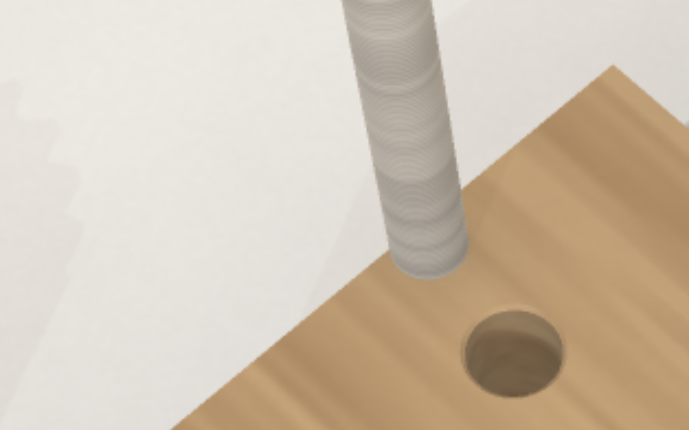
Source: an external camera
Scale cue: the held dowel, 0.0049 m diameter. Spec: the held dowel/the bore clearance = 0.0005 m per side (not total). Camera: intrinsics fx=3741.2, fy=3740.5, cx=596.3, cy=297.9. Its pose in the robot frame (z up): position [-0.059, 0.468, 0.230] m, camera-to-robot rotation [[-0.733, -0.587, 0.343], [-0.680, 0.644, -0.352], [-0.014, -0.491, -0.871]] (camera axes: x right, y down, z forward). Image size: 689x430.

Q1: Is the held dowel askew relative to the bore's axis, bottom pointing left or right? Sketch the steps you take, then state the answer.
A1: Bottom at [429, 245]
20 mm back along its center line: [398, 71]
If it were straight, that would be at [410, 69]
The difference has a component of 11.8 px left
At about 17.47 px/mm, that's 11.8 / 17.47 = 0.7 mm
Its top leans asin(0.7 / 20) = 2° that way, so its bottom points right
Answer: right
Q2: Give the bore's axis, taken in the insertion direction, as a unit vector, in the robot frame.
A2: [0.00, 0.00, -1.00]
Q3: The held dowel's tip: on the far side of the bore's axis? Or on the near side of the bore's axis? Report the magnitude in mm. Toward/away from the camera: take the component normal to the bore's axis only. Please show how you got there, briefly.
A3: Bottom at [429, 245], bore at [513, 351]
Gap along the axis ≈ 0.2 mm
Pushed straight in, it lands at [429, 246]
Its miss has a component of 111.1 px to the far side
Scale that way ≈ 14.14 px/mm
Offset = 111.1 / 14.14 = 7.9 mm
Answer: 7.9 mm to the far side
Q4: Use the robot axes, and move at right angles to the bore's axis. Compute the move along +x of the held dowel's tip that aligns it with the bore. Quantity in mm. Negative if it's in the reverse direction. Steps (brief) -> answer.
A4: Move right ≈ 4.6 mm, along [-0.67, -0.75, 0.00]
Move to the far side ≈ -7.9 mm, along [0.75, -0.67, 0.00]
x: 4.6 × -0.67 + -7.9 × 0.75 = -9.0 mm
Answer: -9.0
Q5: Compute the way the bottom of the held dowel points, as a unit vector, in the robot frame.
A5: [-0.02, -0.03, -1.00]
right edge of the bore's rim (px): [562, 346]
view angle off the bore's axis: 29°
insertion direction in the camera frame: [0.01, 0.49, 0.87]
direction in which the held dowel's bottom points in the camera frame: [0.05, 0.49, 0.87]
